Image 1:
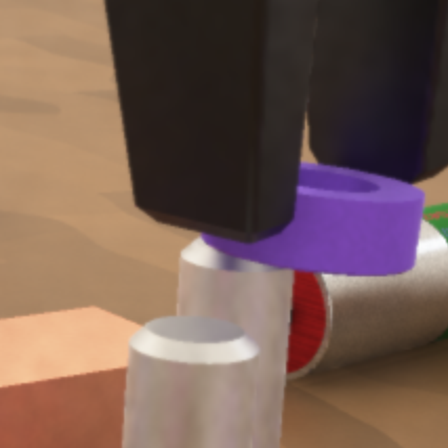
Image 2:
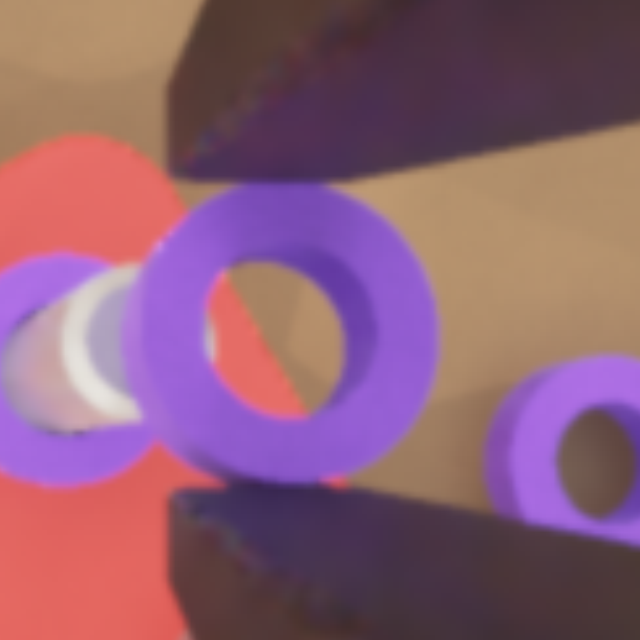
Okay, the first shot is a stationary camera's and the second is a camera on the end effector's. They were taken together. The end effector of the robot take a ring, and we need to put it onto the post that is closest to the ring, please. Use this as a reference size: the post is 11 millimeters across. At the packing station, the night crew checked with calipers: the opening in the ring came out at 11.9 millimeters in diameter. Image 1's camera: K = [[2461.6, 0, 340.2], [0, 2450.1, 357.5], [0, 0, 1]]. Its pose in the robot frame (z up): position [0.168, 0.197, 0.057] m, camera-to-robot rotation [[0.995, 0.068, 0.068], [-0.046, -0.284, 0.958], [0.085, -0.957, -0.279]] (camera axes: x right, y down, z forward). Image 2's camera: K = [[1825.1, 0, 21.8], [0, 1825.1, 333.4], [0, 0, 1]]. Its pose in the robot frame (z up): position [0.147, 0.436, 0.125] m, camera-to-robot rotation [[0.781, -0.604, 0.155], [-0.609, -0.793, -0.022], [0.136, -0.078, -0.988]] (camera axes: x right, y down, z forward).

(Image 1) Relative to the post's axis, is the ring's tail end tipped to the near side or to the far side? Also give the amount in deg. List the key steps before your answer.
If it were straight, the ring would be seen about 76° from end-on
It's seen about 80° from end-on
Its tail end leans 80 - 76 = 4° to the far side, so its leading end points to the near side
Answer: Far side, 4°
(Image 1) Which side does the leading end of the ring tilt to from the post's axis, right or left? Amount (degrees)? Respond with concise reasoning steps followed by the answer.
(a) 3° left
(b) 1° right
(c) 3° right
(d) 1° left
Leading end at x=307, y=252
10 mm back along its center line: x=321, y=148
If it were straight, that would be at x=316, y=148
The difference has a component of 5.7 px right
At about 10.74 px/mm, that's 5.7 / 10.74 = 0.5 mm
Its tail end leans asin(0.5 / 10) = 3° that way, so its leading end points left
Answer: a
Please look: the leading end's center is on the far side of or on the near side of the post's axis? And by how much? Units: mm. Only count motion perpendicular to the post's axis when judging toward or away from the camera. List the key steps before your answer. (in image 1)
Image 1: leading end at x=307, y=252, post at x=238, y=244
Image 2: leading end at x=262, y=345, post at x=143, y=340
Let g be the gap along the axis, d the offset away from image 1's camera, and s the offset to the right in image 1
s ≈ 6.6 mm
In image 1 it looks -0.3 mm out along the axis: 0.97 g + 0.24 d = -0.3
In image 2 it looks 3.1 mm across the axis (down is positive): -0.96 d - 0.27 s = 3.1
Solving: g = 0.9 mm, d = -5.1 mm
Answer: Near side, 5.1 mm
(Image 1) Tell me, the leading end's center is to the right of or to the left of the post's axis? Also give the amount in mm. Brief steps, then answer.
Leading end at x=307, y=252, post at x=238, y=244
Gap along the axis ≈ 1.0 mm
Pushed straight on, it lands at x=306, y=262
Its miss has a component of 69.1 px right
Scale that way ≈ 10.51 px/mm
Offset = 69.1 / 10.51 = 6.6 mm
Answer: Right, 6.6 mm
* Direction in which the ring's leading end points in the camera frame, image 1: [-0.14, 0.97, 0.22]
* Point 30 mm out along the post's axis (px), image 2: x=256, y=299
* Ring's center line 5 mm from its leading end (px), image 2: x=282, y=333
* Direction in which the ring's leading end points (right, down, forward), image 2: [-0.14, 0.16, 0.98]
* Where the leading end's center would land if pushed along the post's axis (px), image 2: x=259, y=346
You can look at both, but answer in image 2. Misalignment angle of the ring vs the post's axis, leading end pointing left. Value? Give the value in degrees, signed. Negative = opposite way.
0
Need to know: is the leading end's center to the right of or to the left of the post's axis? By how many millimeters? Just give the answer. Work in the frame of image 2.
Right, 8.3 mm
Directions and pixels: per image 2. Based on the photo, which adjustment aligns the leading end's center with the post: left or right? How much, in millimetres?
Left, 8.3 mm
